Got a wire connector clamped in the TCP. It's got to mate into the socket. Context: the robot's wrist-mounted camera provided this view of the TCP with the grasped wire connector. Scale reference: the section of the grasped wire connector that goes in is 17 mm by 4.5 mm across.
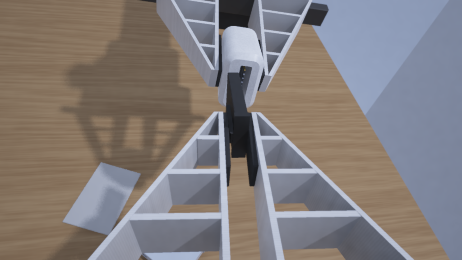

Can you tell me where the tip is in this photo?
(232, 90)
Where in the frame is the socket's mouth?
(242, 84)
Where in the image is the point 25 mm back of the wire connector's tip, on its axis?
(238, 129)
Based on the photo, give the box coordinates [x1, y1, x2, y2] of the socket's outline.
[233, 65, 252, 101]
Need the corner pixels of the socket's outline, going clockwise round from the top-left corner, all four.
(240, 65), (252, 67), (243, 101), (233, 99)
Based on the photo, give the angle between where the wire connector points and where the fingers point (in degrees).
6°
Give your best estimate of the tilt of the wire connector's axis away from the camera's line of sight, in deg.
33°
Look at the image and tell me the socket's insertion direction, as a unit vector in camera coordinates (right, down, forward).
[-0.06, -0.67, 0.74]
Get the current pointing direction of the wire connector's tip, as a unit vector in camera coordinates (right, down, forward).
[-0.10, -0.64, 0.76]
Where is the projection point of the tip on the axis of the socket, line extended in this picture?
(243, 91)
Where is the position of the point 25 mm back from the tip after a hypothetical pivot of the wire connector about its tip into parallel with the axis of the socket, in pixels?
(236, 131)
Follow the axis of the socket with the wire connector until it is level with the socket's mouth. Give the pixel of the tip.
(231, 83)
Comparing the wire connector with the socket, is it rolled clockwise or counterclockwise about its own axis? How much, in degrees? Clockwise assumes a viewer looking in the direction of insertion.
counterclockwise, 7°
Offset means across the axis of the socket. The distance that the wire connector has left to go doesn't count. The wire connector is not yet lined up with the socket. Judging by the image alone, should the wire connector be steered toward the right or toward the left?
Toward the right
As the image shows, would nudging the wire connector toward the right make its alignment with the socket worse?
No
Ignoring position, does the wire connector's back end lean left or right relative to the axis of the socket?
right
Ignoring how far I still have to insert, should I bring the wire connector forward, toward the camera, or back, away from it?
I should bring it back.
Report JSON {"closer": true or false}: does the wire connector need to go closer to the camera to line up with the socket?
{"closer": false}
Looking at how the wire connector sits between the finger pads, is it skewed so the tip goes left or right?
left
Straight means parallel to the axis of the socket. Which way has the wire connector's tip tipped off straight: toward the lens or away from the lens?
Away from the lens, by 2°.
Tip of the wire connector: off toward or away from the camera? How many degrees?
Away, 2°
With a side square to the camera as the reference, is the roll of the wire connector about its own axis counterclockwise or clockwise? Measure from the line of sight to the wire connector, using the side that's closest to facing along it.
clockwise
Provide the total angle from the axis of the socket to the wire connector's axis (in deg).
3°
